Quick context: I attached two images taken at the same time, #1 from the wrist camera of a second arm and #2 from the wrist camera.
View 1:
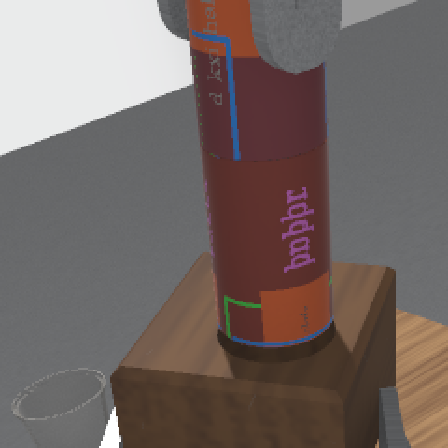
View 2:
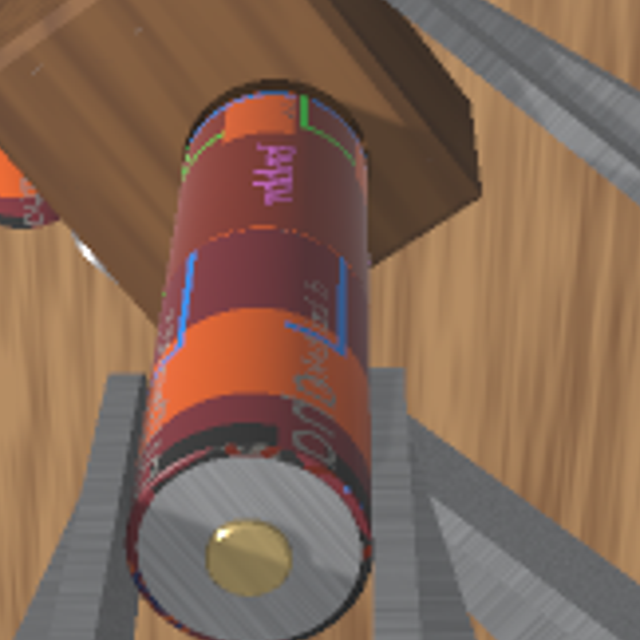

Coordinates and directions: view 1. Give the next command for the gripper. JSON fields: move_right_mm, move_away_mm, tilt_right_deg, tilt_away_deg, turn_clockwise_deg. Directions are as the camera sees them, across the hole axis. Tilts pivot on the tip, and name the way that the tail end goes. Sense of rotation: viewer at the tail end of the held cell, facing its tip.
{"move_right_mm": 0.0, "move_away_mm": 0.0, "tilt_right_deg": 0, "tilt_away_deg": 0, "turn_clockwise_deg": 0}
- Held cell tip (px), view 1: (275, 318)
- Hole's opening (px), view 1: (276, 330)
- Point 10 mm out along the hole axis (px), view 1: (272, 274)
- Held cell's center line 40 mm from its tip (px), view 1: (259, 68)
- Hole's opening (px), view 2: (276, 165)
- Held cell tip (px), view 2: (275, 174)
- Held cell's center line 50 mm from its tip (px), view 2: (256, 443)
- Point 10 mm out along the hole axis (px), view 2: (273, 209)
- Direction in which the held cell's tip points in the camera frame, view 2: [0.03, -0.45, 0.90]
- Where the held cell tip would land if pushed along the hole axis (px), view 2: (276, 165)
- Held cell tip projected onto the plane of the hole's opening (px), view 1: (276, 330)
